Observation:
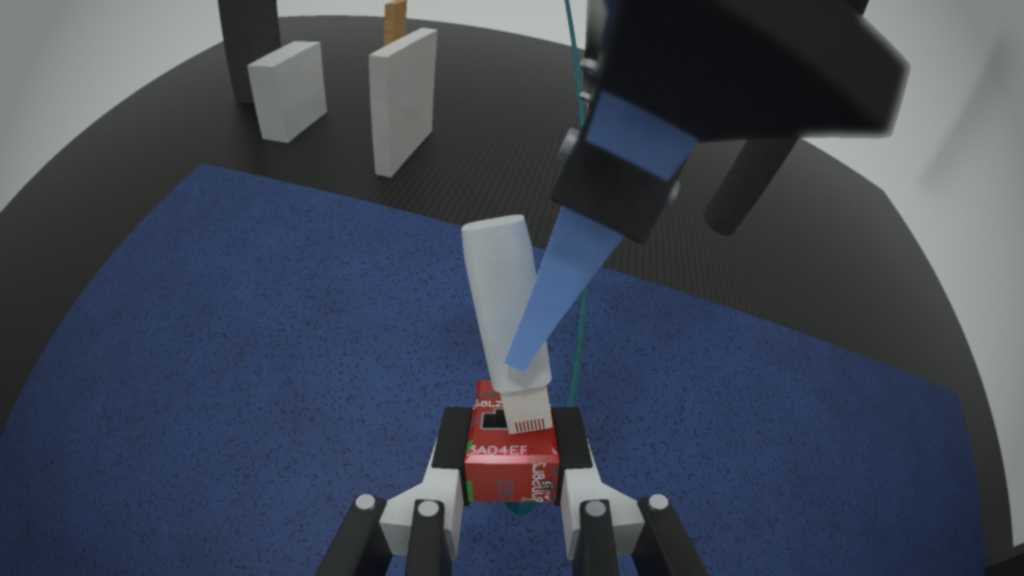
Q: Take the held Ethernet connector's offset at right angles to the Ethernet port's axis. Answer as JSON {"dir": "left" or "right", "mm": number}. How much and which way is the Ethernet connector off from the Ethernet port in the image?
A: {"dir": "right", "mm": 7.1}

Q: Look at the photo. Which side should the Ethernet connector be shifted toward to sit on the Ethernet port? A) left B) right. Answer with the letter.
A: A

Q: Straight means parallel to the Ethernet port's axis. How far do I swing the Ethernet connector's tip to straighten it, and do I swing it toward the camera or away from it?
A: 3°, toward the camera

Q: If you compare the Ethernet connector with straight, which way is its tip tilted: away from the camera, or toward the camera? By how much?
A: Away from the camera, 3 degrees

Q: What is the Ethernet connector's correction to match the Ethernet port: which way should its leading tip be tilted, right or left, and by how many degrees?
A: Left, 9 degrees

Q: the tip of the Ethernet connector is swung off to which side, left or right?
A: right

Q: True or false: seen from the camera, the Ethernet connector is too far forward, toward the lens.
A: True

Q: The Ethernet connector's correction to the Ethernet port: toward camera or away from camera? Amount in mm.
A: Away from camera, 2.9 mm.

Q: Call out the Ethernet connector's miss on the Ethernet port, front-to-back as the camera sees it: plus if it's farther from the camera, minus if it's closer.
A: -2.9 mm
